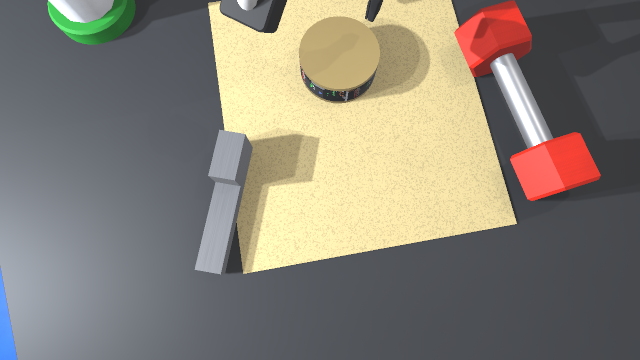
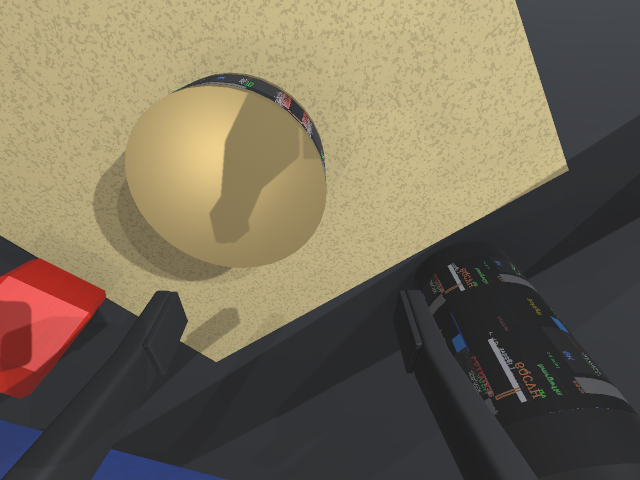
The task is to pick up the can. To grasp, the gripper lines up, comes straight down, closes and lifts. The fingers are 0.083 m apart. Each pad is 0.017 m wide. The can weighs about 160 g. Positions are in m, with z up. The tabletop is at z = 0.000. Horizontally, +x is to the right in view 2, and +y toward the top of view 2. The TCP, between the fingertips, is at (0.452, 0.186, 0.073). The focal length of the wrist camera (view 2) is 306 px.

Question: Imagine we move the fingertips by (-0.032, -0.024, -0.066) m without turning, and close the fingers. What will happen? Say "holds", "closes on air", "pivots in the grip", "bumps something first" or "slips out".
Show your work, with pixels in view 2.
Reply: Open fingertips: (179, 251) and (315, 251)
Their height above the table: 0.007 m
Way in: clear.
Between the pads: nothing. They close 0.003 m to the side of it.
Answer: closes on air
